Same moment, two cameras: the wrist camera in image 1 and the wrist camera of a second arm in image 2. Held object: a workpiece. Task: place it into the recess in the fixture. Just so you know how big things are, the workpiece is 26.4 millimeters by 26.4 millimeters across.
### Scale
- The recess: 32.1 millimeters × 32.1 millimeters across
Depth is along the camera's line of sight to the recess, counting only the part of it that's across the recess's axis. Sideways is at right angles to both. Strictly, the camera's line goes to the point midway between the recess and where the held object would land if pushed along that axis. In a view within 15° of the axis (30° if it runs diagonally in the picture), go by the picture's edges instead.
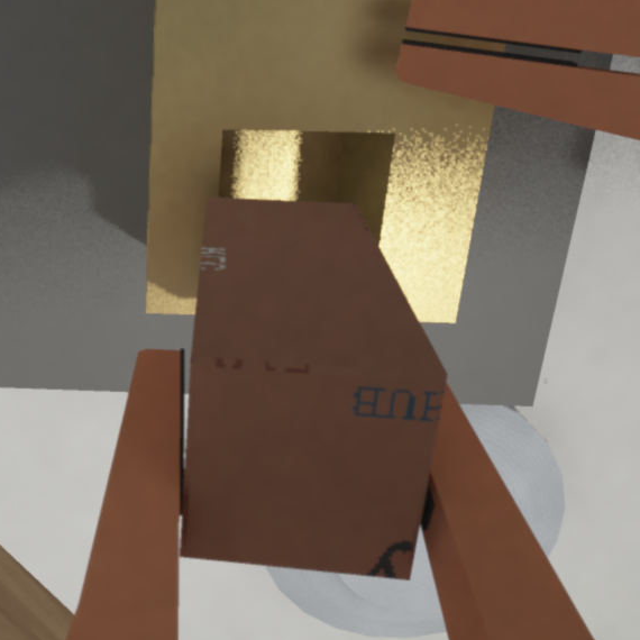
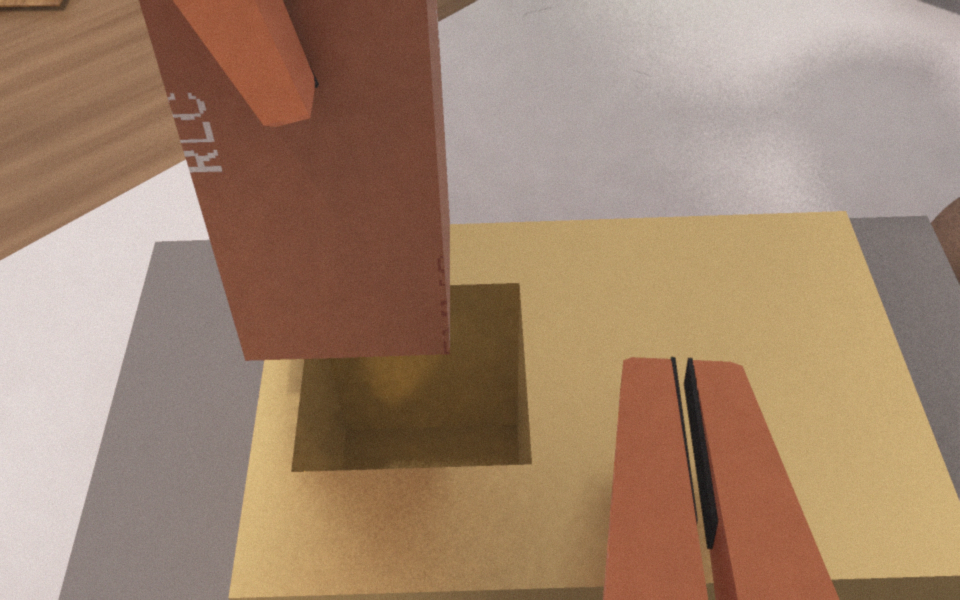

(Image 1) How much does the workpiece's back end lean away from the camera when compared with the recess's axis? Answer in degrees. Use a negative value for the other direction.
-3
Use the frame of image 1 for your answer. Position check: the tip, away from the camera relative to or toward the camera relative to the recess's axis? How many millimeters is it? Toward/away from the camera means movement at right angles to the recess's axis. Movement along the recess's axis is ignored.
away, 3.5 mm
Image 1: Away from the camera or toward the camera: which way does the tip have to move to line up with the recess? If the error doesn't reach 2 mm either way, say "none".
toward
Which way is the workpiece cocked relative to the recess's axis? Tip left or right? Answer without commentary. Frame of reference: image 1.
right
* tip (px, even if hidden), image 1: [274, 268]
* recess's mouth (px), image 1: [300, 213]
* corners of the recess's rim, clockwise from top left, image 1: [222, 129], [395, 133], [372, 293], [212, 288]
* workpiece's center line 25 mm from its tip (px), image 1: [281, 319]
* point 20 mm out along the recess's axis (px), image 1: [319, 245]
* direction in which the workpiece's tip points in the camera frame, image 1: [0.14, -0.36, 0.92]
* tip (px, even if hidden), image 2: [355, 290]
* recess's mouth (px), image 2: [413, 370]
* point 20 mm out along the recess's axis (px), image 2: [402, 278]
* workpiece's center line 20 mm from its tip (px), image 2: [336, 174]
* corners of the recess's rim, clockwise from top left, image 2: [312, 289], [519, 282], [532, 464], [290, 472]
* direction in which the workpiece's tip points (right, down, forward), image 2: [0.03, 0.71, 0.70]
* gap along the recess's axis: 11.2 mm
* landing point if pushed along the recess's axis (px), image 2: [364, 339]
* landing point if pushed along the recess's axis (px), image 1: [266, 249]
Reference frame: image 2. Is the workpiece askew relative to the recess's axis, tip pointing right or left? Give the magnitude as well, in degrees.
left, 1°
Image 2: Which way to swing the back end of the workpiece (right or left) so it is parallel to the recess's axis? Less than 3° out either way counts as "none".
none
